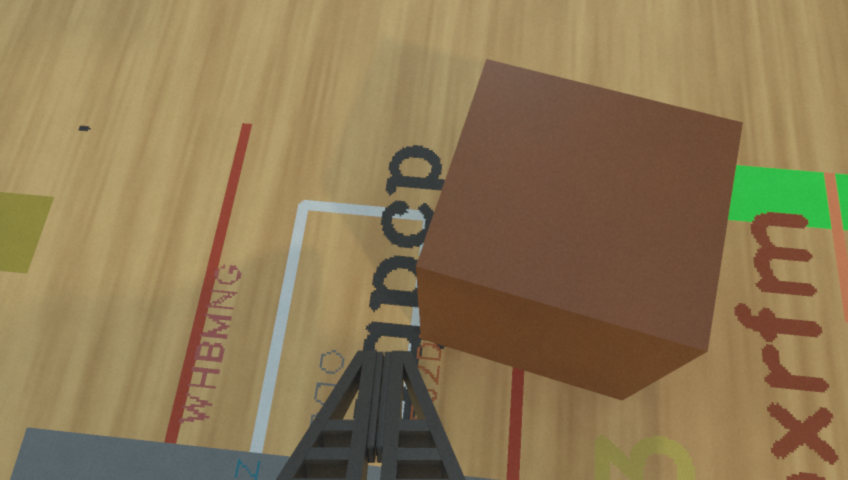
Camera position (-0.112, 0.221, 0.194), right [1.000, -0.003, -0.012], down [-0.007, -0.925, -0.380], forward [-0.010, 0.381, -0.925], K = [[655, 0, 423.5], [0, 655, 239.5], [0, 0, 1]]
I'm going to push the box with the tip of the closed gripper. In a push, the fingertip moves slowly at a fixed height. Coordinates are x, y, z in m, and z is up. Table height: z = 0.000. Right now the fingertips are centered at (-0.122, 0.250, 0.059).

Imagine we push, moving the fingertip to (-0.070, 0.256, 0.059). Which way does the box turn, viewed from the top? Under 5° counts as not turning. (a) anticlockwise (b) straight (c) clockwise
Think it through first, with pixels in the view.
The push goes from (384, 358) to (629, 326).
In the view, it goes mostly right.
The center of mass is at (560, 245). Projected to the push's height, it's at (581, 200).
The push's line passes below the center of mass.
Pushing right, below the center of mass, turns it counterclockwise.
Answer: a
